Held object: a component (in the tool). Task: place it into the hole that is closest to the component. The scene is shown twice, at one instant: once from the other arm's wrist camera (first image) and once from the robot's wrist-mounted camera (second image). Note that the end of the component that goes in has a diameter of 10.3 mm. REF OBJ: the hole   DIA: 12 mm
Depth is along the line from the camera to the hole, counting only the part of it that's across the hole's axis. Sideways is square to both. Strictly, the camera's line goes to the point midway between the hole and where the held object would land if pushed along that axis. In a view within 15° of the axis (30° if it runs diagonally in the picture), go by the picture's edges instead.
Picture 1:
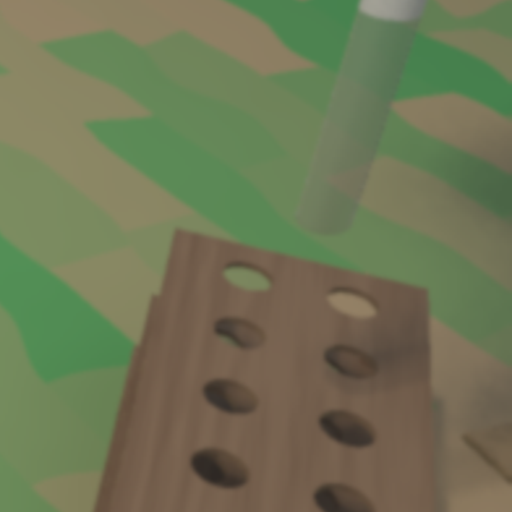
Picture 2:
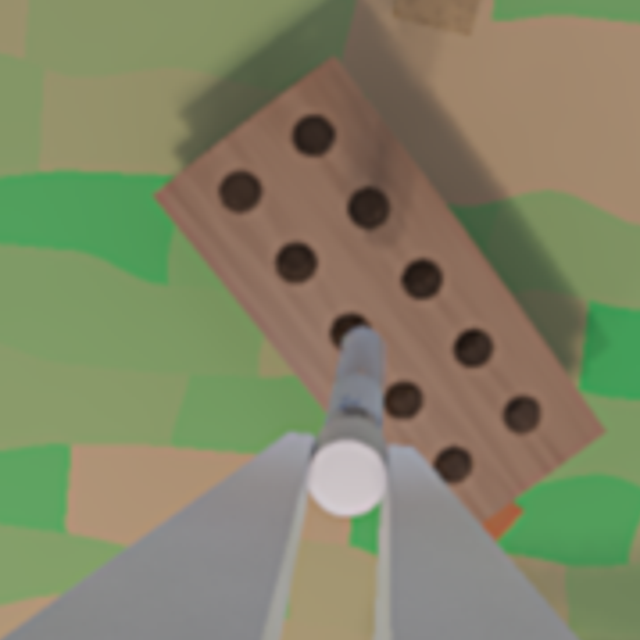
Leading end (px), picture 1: (322, 223)
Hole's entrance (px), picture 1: (230, 396)
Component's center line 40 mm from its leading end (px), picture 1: (383, 32)
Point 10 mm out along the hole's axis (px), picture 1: (245, 362)
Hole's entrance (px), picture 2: (350, 333)
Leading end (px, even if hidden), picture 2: (363, 348)
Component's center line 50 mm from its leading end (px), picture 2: (355, 408)
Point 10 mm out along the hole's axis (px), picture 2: (353, 341)
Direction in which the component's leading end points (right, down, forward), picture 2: [0.03, -0.29, 0.96]
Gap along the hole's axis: 44.4 mm
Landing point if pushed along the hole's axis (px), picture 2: (350, 310)
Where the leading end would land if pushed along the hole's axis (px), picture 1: (249, 387)
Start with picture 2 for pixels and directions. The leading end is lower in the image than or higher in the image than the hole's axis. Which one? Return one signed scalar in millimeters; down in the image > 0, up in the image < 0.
-6.3
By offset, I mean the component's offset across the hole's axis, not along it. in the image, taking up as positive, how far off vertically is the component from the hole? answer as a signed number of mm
+6.3 mm
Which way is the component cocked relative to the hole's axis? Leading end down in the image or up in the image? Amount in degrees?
0°
